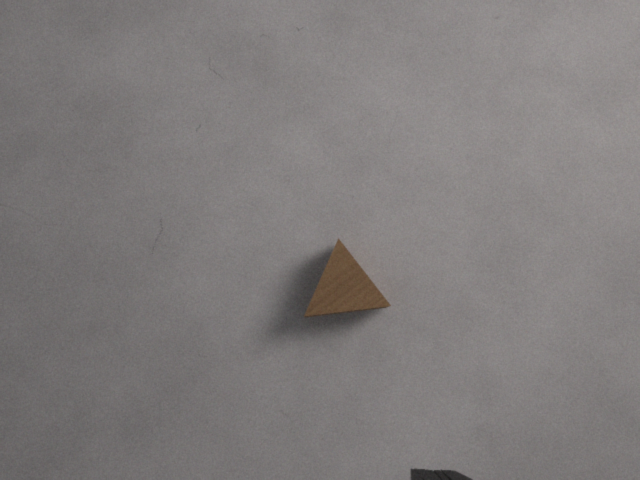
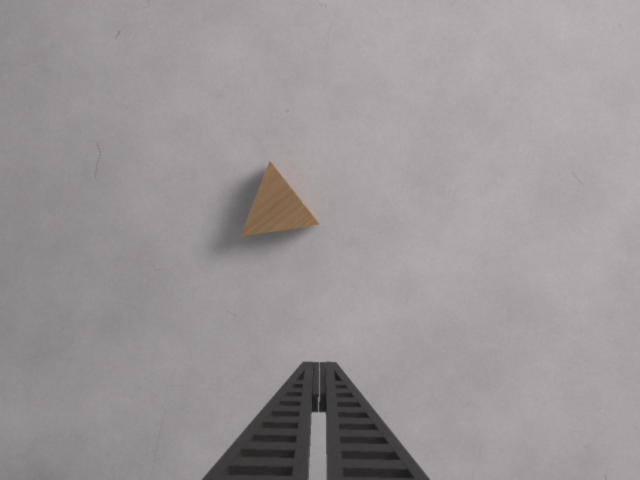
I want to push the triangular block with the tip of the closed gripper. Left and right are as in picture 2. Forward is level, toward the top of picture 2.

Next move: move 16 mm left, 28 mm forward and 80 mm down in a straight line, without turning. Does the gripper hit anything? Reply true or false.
true
